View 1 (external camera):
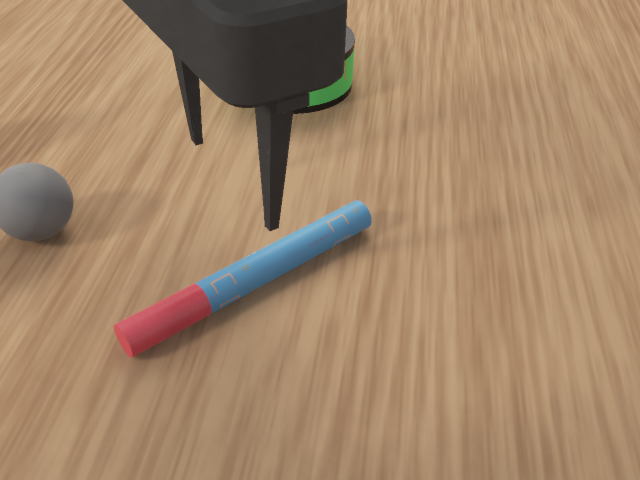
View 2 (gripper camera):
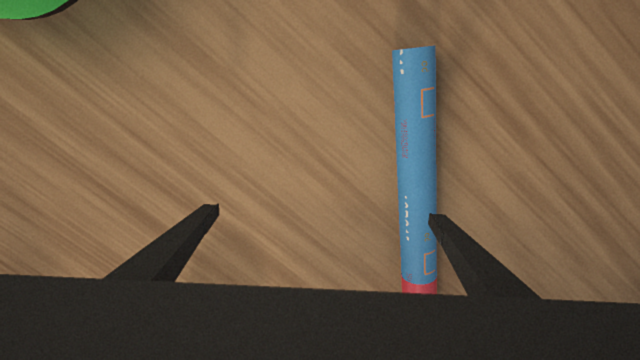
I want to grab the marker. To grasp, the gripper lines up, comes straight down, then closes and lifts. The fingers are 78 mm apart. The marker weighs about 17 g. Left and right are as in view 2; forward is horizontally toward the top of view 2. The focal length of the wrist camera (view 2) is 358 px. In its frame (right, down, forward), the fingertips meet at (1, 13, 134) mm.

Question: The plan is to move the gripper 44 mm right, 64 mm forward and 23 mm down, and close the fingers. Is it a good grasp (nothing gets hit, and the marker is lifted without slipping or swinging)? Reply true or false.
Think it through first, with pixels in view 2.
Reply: Open fingertips: (338, 28) and (549, 36)
Their height above the table: 8 mm
Way in: clear.
Between the pads: nothing. They close 2 mm to the side of it.
Answer: false

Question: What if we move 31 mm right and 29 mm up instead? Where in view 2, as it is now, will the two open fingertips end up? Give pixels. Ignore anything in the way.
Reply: (293, 250) and (559, 261)

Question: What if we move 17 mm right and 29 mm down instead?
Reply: (276, 183) and (450, 191)
